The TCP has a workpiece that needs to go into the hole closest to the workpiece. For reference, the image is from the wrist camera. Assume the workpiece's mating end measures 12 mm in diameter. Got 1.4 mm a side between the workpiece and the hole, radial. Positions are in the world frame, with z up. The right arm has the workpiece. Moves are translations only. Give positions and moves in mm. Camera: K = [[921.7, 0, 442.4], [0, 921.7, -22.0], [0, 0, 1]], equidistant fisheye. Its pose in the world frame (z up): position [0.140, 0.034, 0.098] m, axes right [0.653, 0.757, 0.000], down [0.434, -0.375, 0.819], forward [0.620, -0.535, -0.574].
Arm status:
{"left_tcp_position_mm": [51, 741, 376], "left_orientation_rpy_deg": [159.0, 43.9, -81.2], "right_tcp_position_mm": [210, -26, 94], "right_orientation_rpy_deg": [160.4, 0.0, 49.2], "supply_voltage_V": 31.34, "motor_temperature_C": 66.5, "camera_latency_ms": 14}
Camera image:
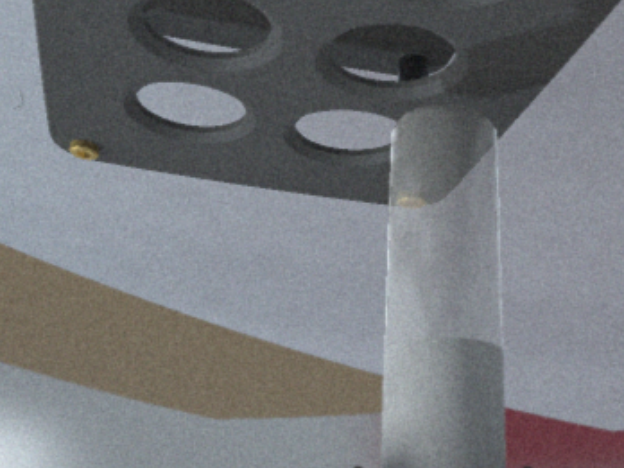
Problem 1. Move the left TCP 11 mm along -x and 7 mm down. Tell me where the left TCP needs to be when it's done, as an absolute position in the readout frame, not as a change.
[40, 741, 369]
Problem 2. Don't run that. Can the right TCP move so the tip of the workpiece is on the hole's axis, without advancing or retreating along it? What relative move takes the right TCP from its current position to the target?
[-7, -2, 0]
